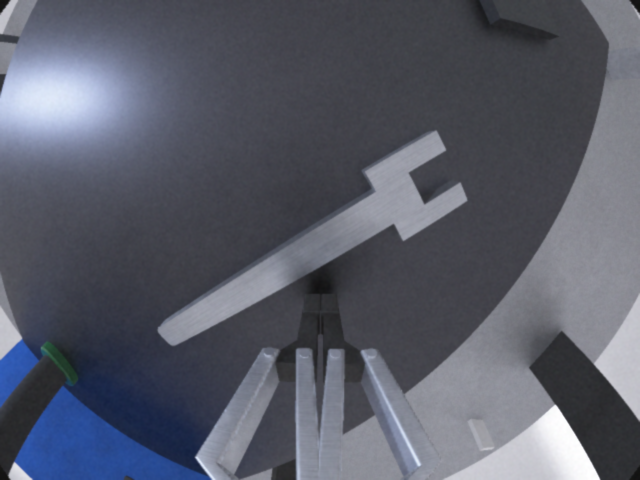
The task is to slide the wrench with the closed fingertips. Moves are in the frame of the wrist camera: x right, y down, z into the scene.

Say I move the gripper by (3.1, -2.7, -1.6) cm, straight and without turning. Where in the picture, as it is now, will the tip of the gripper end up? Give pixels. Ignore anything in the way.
(380, 263)

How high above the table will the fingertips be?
1.2 cm

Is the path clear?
Yes

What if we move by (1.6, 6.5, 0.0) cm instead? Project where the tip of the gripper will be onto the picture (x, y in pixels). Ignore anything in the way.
(344, 394)

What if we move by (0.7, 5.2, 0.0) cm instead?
(331, 380)
